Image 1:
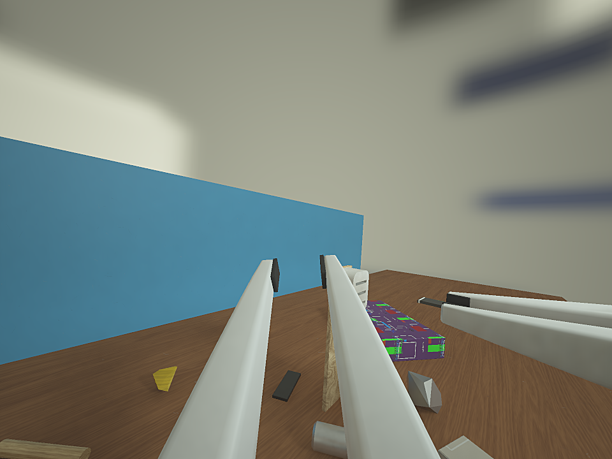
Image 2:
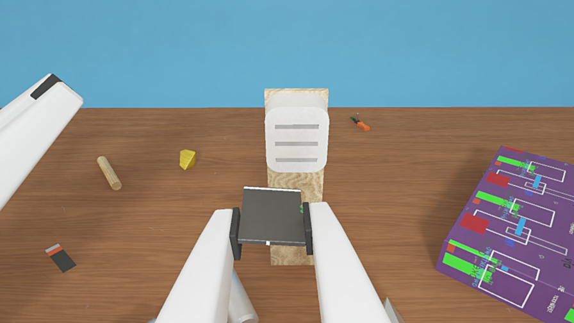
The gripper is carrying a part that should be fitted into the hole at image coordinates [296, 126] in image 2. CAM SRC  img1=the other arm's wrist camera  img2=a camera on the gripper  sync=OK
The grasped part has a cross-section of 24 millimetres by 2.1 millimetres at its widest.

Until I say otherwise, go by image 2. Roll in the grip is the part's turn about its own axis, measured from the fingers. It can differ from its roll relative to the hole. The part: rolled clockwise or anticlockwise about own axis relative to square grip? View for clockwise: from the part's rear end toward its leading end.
Clockwise
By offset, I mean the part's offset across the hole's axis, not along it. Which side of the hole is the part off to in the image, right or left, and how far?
Left, 11.6 mm
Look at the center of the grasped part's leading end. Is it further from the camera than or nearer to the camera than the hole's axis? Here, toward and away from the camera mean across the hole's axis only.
Further
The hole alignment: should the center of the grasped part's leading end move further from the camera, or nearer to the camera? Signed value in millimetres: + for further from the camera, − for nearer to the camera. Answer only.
-1.4
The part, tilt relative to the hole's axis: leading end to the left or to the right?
Left
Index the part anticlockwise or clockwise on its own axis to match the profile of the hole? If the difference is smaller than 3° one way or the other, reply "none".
Anticlockwise
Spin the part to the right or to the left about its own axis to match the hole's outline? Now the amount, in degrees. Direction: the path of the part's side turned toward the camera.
5° left
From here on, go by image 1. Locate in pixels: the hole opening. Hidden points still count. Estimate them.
(361, 282)
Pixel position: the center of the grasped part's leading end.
(420, 299)
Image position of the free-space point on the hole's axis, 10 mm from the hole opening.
(370, 284)
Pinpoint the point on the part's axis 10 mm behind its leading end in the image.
(433, 302)
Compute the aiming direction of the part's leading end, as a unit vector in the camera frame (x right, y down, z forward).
[-0.79, -0.06, 0.61]
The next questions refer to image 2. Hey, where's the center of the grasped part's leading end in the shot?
(272, 189)
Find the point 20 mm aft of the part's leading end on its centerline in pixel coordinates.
(272, 220)
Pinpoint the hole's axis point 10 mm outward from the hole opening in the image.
(297, 134)
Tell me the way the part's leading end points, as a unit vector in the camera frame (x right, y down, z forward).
[-0.02, -0.53, 0.85]
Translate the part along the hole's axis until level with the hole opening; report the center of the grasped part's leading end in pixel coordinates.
(276, 128)
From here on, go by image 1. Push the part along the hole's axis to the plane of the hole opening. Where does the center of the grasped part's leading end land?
(356, 285)
